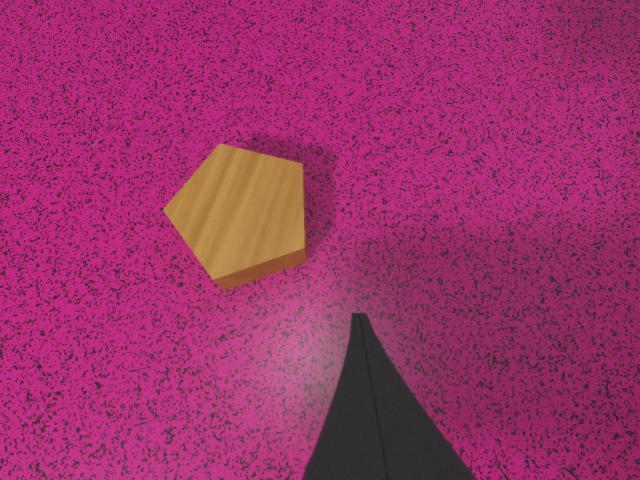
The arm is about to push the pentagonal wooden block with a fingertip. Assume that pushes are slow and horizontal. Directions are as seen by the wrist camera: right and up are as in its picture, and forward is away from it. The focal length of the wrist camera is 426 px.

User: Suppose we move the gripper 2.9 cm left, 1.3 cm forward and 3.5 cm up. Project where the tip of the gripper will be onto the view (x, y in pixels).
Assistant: (284, 233)

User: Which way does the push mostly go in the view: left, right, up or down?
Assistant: up

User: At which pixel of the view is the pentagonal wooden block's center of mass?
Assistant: (244, 215)

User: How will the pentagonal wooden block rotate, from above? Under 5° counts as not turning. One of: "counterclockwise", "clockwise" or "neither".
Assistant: counterclockwise

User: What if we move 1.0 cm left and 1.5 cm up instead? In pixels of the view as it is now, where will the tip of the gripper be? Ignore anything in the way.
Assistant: (332, 287)

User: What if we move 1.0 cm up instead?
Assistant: (358, 299)

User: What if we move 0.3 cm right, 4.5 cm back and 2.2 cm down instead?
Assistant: (383, 442)
